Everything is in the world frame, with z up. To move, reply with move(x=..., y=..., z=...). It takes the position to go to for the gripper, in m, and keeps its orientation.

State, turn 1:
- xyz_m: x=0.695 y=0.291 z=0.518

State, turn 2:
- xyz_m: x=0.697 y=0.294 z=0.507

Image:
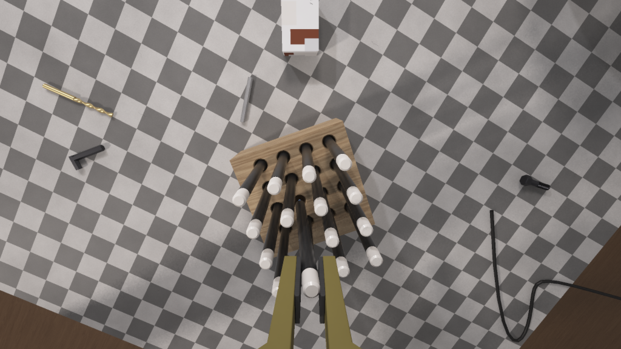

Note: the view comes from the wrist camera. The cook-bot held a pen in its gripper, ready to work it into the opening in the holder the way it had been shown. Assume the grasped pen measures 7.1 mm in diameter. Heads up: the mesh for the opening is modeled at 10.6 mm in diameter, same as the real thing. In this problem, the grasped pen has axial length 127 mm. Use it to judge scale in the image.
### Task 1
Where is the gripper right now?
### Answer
x=0.697 y=0.294 z=0.507
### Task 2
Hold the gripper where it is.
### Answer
move(x=0.697, y=0.294, z=0.507)
